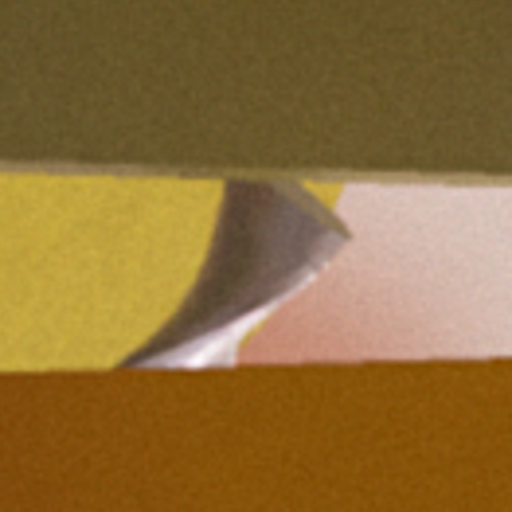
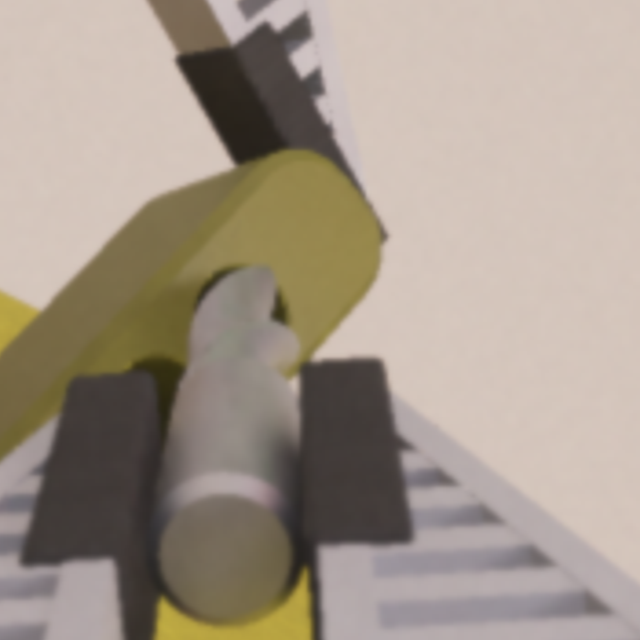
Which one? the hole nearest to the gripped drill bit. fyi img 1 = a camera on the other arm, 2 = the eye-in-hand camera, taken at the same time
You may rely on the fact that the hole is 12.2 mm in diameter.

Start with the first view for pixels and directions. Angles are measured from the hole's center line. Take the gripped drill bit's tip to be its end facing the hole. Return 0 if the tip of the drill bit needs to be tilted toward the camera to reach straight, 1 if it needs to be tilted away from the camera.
0
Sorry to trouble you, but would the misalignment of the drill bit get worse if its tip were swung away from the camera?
Yes
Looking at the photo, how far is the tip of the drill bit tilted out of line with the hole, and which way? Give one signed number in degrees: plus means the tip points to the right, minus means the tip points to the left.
33.3°
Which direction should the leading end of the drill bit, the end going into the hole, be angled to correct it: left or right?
left
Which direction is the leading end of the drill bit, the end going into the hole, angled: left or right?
right
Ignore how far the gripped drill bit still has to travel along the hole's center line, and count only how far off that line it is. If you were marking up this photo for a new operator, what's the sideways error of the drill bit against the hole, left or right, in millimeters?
Left, 1.0 mm
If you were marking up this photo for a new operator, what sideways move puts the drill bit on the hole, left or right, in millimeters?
Right, 1.0 mm
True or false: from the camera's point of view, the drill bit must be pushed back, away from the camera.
True
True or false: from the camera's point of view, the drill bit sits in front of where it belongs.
True
